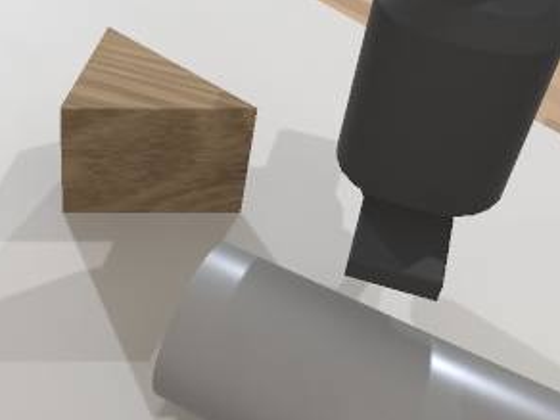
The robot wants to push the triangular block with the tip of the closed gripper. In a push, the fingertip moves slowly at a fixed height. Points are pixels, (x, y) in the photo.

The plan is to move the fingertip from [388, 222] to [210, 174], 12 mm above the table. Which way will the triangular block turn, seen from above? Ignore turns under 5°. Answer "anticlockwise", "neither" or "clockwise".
neither
